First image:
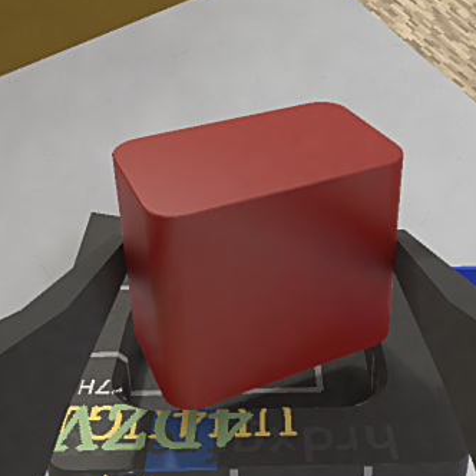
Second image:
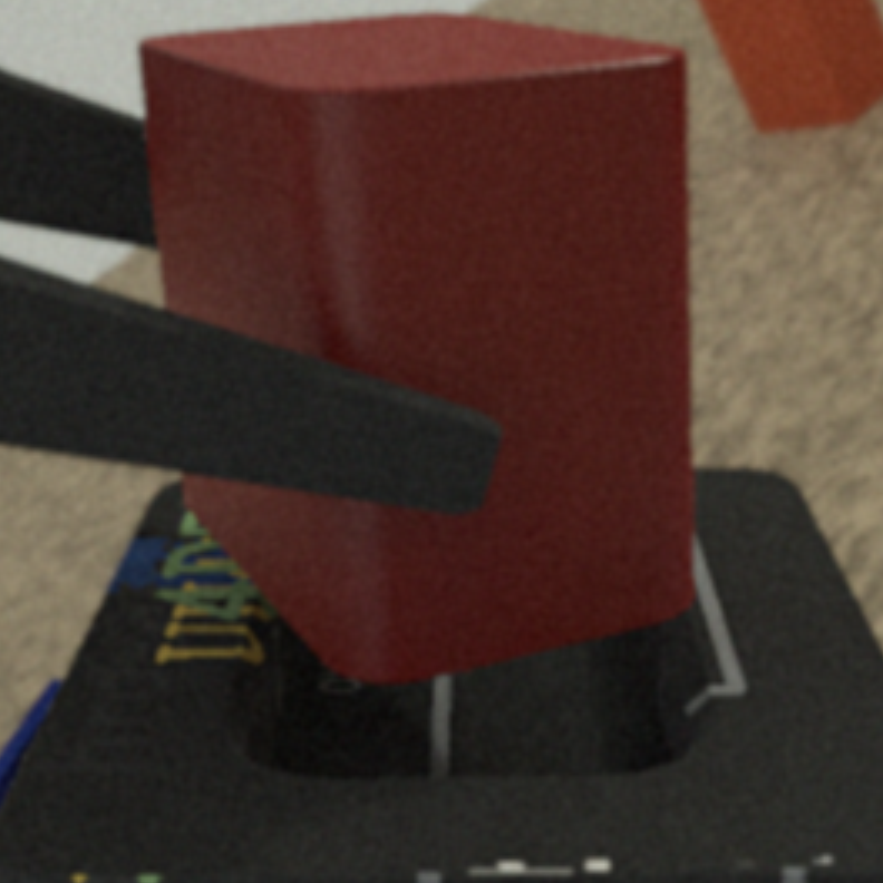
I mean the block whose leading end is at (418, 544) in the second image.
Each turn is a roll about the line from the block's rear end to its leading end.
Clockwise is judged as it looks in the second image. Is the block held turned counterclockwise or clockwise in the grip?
counterclockwise

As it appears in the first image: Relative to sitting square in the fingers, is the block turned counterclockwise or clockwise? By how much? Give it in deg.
counterclockwise, 24 degrees

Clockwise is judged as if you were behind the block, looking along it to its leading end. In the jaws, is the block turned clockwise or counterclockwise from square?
counterclockwise
